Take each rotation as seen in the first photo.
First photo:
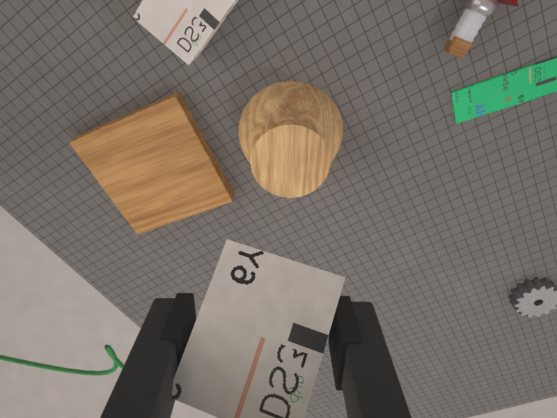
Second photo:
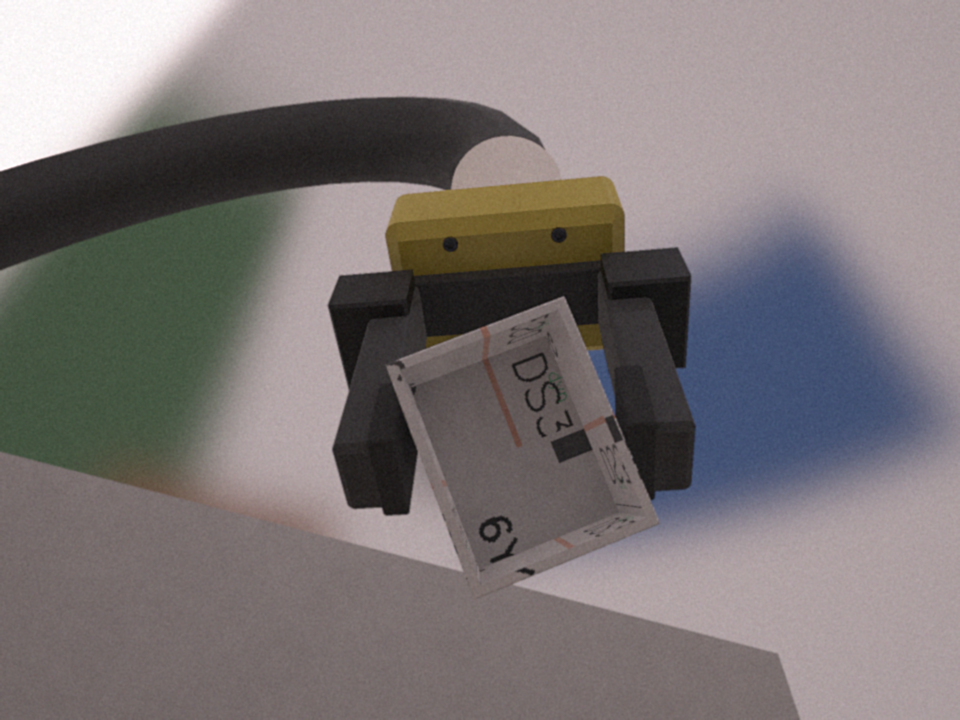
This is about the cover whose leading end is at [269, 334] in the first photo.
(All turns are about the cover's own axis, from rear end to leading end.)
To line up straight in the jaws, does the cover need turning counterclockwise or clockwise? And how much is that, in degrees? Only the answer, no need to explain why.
18° counterclockwise

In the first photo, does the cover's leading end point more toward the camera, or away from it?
away

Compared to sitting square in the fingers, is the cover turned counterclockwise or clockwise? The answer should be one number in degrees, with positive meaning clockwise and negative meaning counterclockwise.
18
